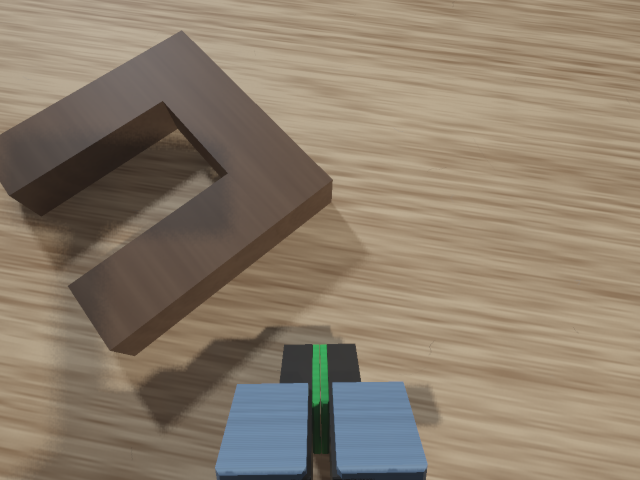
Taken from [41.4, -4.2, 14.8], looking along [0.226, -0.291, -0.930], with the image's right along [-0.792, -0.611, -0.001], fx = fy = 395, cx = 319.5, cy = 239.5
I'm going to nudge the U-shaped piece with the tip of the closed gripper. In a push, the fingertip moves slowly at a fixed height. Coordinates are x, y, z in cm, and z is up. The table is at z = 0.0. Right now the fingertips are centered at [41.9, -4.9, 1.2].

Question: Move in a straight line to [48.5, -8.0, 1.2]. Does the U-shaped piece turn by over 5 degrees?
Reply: Yes
